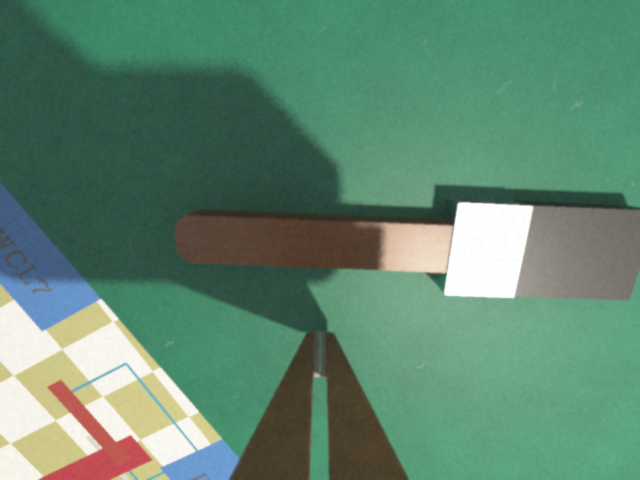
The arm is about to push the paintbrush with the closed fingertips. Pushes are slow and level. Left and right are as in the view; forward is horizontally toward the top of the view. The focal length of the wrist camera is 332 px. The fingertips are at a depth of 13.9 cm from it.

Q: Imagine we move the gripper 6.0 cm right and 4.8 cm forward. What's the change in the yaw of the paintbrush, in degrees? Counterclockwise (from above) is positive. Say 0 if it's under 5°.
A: 0
